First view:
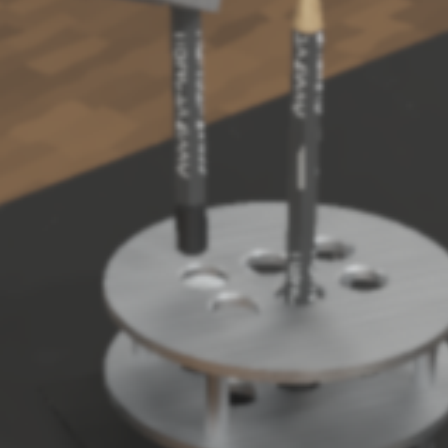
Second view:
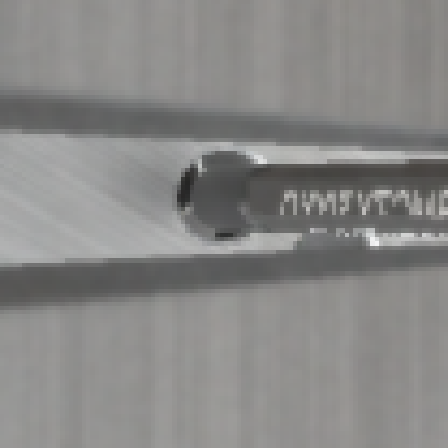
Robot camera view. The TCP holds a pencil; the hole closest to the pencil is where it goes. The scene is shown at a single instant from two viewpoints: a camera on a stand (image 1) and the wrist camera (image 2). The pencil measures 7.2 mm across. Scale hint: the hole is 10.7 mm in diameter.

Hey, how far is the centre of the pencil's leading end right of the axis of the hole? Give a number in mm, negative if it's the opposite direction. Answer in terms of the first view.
-2.6
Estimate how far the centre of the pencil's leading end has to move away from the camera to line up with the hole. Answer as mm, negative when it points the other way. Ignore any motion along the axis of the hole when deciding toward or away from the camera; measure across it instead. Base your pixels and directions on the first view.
3.2
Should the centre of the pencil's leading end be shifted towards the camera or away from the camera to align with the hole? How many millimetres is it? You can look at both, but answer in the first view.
3.2 mm away
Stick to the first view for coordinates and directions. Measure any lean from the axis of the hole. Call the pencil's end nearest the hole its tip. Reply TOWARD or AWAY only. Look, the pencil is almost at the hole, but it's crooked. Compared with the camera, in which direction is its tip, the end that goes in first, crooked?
TOWARD
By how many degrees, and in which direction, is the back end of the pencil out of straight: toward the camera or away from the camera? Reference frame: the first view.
7.4°, away from the camera
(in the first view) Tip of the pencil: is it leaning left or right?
Right.
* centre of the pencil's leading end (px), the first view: [192, 252]
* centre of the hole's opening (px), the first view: [203, 275]
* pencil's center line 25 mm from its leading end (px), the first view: [189, 143]
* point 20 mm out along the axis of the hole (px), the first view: [204, 194]
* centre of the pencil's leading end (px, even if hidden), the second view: [218, 198]
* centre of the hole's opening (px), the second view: [228, 196]
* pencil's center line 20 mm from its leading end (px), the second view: [319, 198]
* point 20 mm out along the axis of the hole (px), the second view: [307, 214]
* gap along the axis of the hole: 7.5 mm
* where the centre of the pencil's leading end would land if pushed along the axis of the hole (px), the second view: [191, 191]
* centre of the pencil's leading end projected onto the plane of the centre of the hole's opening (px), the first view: [192, 282]
